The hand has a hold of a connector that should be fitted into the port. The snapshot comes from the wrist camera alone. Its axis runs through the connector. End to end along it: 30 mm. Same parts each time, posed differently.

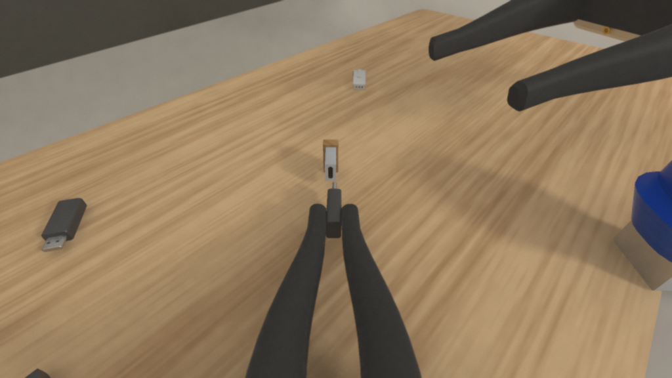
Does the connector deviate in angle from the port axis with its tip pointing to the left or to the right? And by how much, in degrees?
1 degree right
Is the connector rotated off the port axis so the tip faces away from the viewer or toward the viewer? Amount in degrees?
2 degrees away
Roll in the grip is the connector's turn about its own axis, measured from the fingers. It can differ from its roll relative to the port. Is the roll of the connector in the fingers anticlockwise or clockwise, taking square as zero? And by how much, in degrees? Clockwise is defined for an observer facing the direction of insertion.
0 degrees
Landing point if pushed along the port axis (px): [334, 176]
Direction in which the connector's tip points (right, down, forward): [0.02, -0.66, 0.75]
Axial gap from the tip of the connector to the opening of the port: 8.8 mm

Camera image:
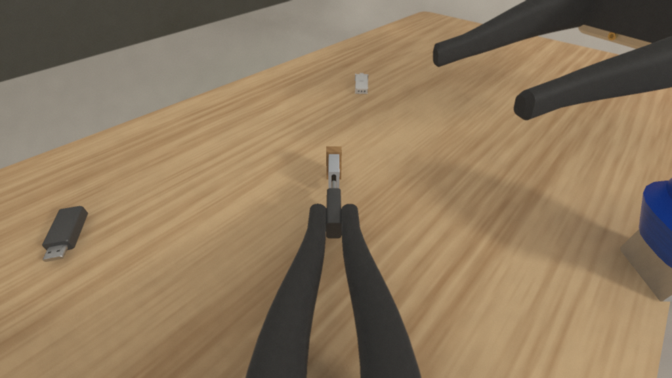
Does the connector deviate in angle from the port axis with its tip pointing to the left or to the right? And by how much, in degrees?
0 degrees
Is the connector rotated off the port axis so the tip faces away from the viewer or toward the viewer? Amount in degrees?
0 degrees
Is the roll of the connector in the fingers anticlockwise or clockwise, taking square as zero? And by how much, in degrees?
0 degrees
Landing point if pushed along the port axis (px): [333, 180]
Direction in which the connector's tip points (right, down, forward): [0.00, -0.69, 0.73]
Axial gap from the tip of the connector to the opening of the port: 4.7 mm

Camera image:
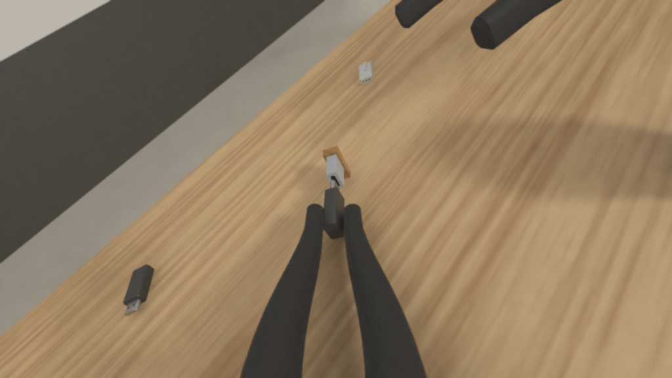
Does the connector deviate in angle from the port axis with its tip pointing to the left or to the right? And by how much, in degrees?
2 degrees right
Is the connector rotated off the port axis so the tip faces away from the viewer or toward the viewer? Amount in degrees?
3 degrees toward
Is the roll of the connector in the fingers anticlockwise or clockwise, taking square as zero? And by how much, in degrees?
25 degrees anticlockwise
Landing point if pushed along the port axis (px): [335, 181]
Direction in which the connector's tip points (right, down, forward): [0.03, -0.72, 0.69]
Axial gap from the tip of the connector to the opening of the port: 3.0 mm

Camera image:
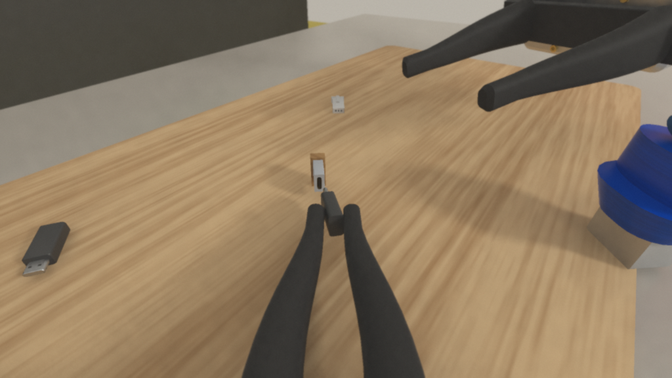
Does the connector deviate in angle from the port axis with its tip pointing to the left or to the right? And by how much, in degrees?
7 degrees left
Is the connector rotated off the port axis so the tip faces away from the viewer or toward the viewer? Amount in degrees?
8 degrees away
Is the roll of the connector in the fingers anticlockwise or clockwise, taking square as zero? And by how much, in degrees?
1 degree anticlockwise
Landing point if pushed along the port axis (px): [324, 182]
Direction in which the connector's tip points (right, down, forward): [-0.20, -0.47, 0.86]
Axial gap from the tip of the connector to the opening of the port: 10.6 mm

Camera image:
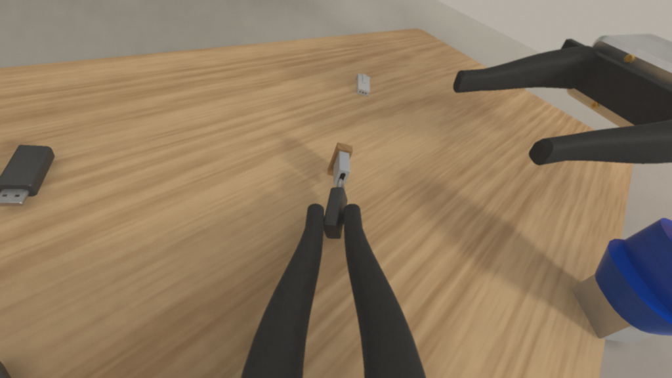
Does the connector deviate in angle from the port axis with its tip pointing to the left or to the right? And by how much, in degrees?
9 degrees right
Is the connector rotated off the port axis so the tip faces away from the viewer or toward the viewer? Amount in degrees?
5 degrees toward
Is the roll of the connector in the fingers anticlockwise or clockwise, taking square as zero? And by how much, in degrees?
13 degrees anticlockwise
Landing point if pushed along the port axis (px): [341, 178]
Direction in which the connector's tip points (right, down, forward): [0.16, -0.75, 0.64]
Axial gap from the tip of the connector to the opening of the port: 4.1 mm

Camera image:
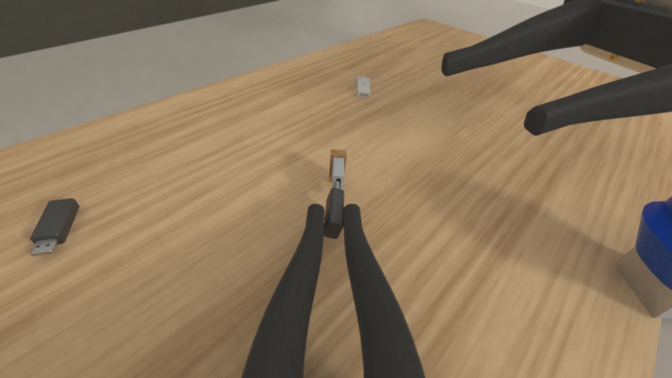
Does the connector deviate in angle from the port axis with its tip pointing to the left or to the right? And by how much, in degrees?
2 degrees right
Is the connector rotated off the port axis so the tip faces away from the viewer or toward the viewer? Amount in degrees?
0 degrees
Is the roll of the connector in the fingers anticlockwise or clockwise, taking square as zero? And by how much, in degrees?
17 degrees clockwise
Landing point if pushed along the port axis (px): [335, 183]
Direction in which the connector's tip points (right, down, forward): [0.04, -0.68, 0.73]
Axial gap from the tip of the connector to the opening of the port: 1.9 mm

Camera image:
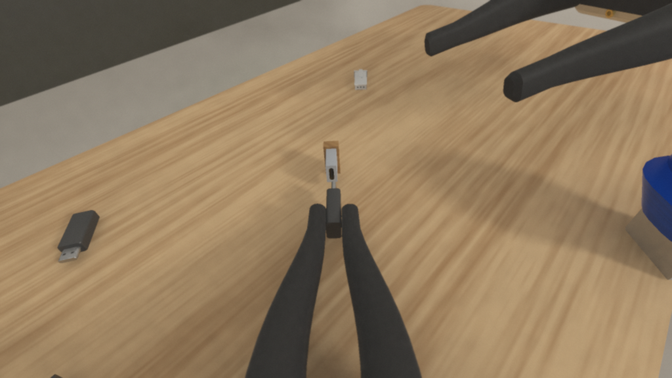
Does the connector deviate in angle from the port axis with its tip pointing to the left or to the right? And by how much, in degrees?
0 degrees
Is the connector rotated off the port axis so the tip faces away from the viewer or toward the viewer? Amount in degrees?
1 degree away
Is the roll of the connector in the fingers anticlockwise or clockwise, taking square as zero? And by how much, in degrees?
2 degrees anticlockwise
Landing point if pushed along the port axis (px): [333, 175]
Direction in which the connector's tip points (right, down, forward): [0.00, -0.68, 0.74]
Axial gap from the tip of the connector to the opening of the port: 9.2 mm

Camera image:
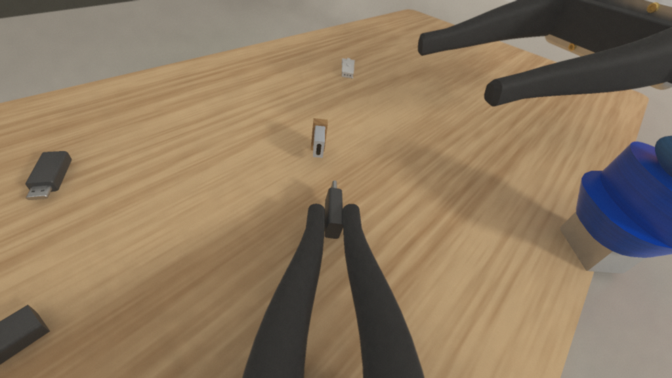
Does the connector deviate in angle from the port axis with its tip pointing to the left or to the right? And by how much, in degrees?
0 degrees
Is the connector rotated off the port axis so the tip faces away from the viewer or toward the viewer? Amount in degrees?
0 degrees
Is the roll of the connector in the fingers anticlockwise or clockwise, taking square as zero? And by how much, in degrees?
13 degrees clockwise
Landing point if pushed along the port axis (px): [333, 154]
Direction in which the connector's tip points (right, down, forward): [-0.01, -0.70, 0.71]
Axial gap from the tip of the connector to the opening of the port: 26.3 mm
